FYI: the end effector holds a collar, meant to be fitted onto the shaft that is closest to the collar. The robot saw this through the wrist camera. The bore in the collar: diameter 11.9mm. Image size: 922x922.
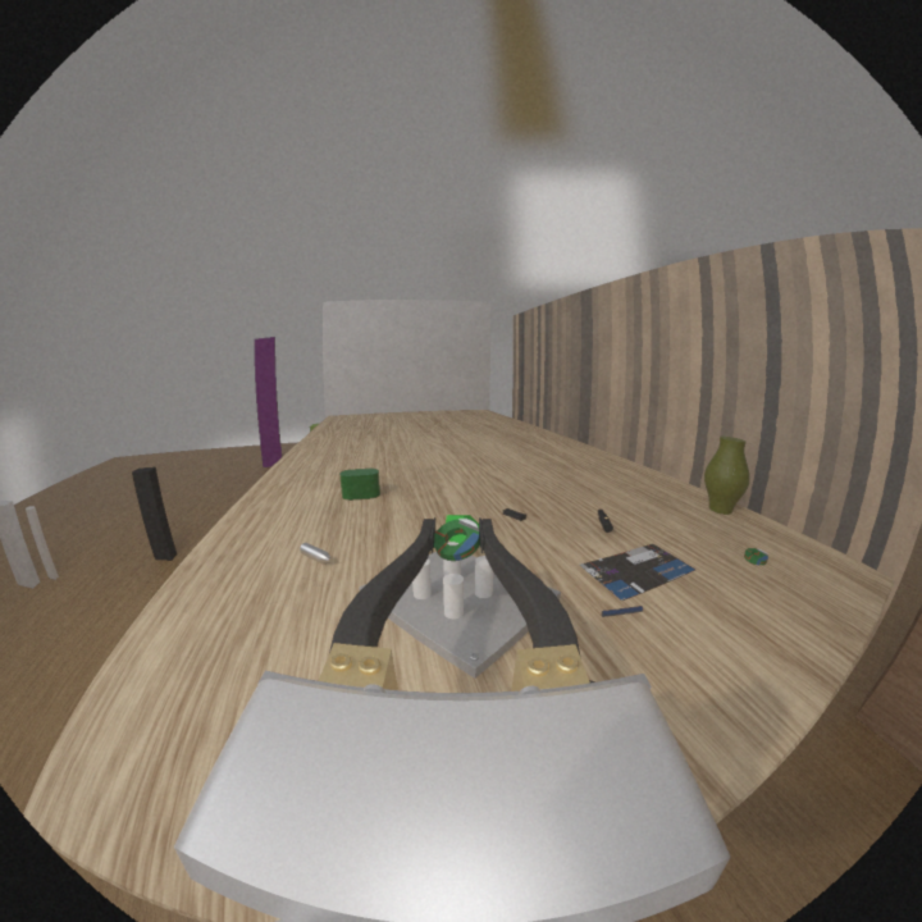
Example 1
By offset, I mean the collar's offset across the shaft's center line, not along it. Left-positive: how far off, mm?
-3 mm
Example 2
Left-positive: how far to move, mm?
3 mm
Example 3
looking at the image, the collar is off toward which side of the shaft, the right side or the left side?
the right side
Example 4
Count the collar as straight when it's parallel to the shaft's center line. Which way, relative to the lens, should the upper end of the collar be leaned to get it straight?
Away from the lens
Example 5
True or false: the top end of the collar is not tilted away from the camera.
True
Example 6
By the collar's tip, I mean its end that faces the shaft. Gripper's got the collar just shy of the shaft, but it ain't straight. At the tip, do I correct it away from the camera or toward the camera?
Toward
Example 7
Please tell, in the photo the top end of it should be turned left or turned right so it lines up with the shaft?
right
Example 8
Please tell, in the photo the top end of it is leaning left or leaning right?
left
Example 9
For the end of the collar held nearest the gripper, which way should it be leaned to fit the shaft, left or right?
right
